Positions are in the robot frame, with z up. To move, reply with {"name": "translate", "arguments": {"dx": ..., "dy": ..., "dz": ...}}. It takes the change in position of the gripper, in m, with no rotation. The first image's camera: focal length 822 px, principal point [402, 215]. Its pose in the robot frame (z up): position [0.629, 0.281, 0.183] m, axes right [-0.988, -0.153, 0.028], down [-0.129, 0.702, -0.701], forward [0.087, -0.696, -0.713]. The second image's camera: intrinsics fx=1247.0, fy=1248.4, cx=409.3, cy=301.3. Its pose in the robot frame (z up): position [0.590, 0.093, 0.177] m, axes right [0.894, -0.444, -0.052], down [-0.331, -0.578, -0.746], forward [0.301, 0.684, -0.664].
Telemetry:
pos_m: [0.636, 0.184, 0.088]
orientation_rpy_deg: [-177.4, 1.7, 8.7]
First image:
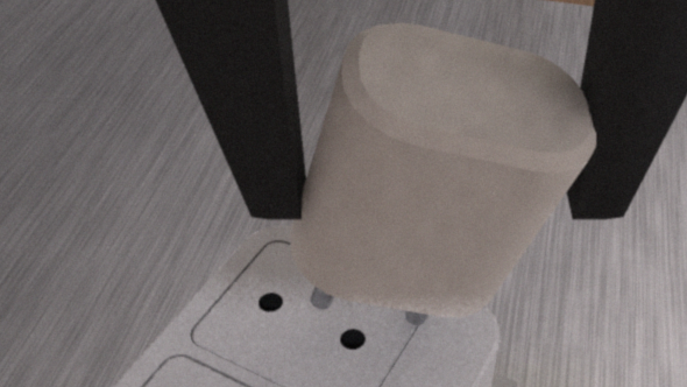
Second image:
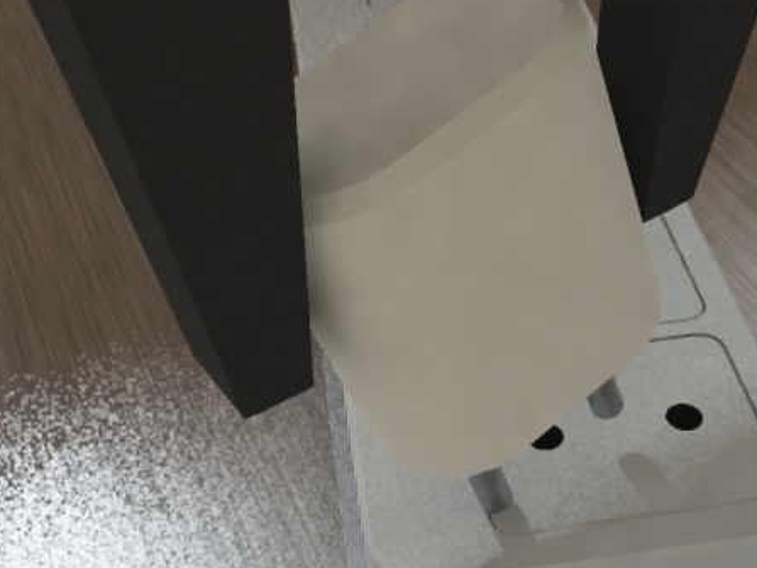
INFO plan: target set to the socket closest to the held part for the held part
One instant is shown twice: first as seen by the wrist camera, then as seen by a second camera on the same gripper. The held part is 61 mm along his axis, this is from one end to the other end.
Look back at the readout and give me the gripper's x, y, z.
[0.636, 0.184, 0.088]

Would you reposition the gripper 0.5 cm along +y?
{"name": "translate", "arguments": {"dx": 0.000, "dy": 0.005, "dz": 0.000}}

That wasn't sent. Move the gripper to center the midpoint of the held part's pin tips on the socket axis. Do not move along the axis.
{"name": "translate", "arguments": {"dx": 0.011, "dy": 0.002, "dz": 0.000}}
